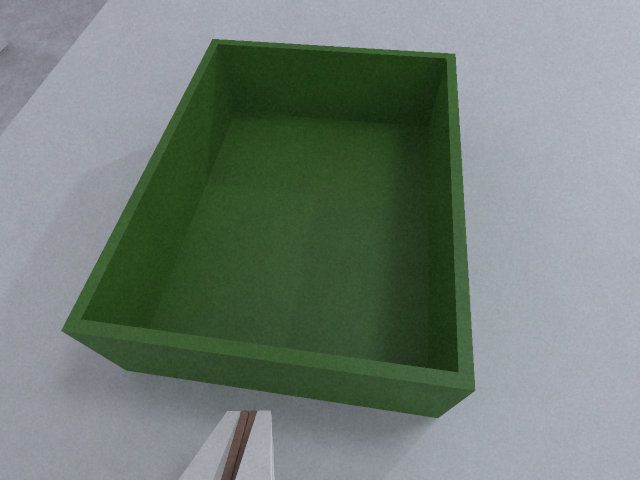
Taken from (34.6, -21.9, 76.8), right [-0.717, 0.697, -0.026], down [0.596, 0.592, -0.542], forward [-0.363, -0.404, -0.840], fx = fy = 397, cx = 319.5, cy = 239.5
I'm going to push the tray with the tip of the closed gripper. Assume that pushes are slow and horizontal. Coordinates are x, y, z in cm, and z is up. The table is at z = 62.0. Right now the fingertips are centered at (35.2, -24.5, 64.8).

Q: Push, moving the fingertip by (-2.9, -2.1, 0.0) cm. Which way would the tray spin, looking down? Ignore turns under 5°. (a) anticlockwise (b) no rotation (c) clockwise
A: b

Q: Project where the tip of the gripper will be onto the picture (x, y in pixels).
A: (281, 311)
